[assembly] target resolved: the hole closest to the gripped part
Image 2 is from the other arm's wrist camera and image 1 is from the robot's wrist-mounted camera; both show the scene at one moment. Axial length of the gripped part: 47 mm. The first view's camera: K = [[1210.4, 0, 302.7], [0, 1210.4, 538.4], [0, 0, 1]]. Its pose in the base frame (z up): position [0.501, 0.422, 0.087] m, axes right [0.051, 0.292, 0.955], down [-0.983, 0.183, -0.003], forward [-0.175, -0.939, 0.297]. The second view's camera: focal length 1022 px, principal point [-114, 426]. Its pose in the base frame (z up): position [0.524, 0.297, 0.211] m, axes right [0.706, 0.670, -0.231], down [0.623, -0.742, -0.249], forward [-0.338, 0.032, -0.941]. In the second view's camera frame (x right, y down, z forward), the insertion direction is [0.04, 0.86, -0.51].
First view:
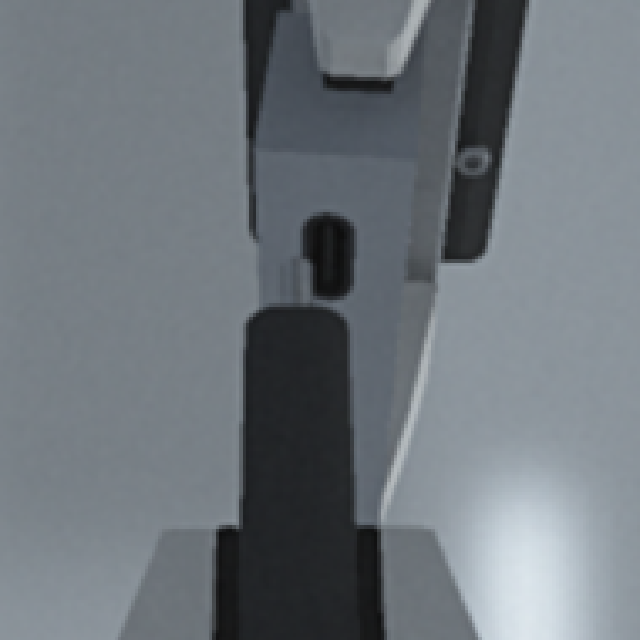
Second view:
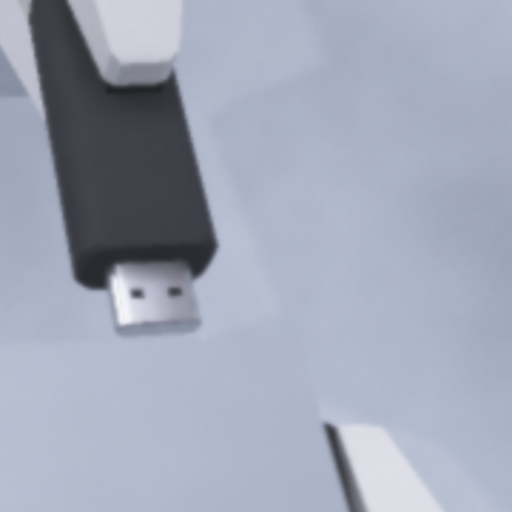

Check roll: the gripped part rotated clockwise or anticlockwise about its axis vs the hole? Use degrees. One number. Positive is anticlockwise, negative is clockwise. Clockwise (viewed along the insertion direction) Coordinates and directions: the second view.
0
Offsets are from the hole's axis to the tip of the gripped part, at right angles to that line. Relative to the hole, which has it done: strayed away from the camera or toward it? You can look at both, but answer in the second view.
away
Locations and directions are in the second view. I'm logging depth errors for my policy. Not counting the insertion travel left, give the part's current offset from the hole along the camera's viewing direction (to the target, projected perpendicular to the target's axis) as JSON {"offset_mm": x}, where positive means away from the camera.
{"offset_mm": 3.0}
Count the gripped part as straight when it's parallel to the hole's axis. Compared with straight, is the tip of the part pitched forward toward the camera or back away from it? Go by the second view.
The tip is pitched back away from the camera.
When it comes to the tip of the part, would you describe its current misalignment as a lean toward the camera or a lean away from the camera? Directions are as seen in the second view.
Away
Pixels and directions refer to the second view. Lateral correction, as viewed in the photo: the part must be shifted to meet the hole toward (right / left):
Left
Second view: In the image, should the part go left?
Yes
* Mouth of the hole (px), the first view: [327, 258]
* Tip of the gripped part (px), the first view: [296, 291]
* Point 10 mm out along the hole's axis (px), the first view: [317, 344]
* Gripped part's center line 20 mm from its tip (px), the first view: [297, 495]
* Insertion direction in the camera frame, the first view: [0.10, -0.84, 0.54]
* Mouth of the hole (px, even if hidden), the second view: [143, 384]
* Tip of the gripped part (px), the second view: [159, 329]
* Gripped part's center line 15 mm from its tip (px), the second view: [131, 200]
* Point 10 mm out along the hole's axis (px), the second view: [125, 294]
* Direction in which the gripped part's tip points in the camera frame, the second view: [0.07, 0.91, -0.41]
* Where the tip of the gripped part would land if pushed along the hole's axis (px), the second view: [173, 395]
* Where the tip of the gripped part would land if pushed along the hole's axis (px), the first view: [305, 229]
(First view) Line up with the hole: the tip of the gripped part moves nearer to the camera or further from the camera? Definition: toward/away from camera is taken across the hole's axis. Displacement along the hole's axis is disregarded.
Further
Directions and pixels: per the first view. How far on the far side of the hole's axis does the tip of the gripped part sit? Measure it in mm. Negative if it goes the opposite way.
-3.0
